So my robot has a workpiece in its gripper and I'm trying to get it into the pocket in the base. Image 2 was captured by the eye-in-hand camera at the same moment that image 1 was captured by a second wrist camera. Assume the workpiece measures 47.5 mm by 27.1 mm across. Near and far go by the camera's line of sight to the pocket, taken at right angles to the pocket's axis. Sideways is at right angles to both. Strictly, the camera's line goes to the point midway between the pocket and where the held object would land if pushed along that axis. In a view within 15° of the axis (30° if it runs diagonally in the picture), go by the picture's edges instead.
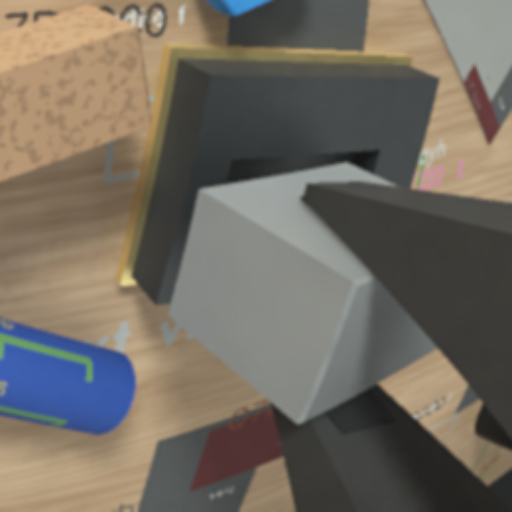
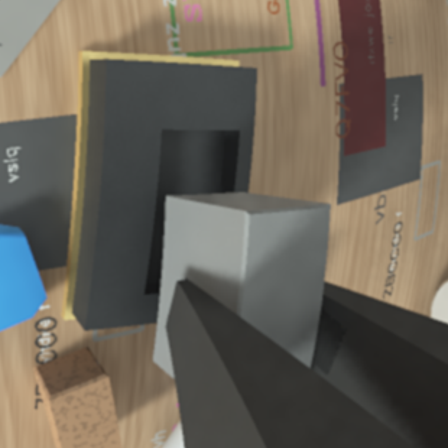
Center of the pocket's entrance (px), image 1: (297, 212)
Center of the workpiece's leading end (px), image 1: (263, 234)
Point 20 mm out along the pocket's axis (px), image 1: (352, 252)
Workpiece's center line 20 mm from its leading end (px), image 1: (332, 276)
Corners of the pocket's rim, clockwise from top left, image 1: (231, 159), (380, 149), (348, 254), (199, 278)
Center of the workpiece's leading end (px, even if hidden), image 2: (200, 276)
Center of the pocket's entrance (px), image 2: (195, 213)
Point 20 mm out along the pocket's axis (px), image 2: (233, 232)
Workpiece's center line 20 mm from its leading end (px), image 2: (238, 293)
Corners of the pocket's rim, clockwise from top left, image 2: (161, 129), (240, 130), (220, 286), (143, 295)
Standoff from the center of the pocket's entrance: 7.9 mm
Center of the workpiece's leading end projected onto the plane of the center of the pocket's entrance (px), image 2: (187, 267)
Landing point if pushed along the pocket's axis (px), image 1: (243, 217)
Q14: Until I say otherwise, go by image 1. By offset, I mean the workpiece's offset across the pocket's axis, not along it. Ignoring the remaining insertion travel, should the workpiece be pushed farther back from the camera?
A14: Yes.
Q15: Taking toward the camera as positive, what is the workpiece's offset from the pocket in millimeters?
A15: 14.6 mm
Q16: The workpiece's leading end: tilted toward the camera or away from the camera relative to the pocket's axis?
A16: Toward
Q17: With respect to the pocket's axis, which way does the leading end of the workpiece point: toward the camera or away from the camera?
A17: Toward
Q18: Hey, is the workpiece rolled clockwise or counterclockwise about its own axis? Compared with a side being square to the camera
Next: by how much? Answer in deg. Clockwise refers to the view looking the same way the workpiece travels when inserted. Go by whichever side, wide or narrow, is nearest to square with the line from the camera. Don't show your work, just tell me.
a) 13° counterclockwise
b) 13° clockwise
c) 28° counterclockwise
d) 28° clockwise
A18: c
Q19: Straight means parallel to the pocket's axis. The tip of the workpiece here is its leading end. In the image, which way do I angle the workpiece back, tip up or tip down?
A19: Tip up
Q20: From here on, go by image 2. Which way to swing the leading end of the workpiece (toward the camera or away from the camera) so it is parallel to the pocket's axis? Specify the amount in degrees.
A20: Toward, 5°
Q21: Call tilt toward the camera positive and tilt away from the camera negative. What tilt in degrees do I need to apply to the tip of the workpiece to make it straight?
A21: +5°
